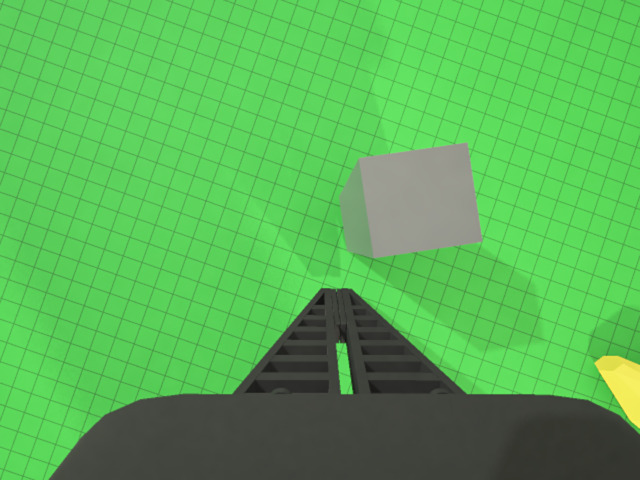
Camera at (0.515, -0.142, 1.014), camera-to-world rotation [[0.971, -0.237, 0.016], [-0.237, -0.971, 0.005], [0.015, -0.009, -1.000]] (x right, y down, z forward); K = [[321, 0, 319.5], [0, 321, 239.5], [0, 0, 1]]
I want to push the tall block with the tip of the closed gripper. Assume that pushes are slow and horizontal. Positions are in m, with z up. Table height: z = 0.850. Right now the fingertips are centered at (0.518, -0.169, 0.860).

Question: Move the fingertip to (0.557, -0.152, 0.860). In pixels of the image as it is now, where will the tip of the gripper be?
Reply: (406, 242)

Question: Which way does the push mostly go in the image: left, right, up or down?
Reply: right

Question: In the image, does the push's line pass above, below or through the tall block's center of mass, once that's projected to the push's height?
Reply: Below it

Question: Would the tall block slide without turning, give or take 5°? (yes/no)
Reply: no
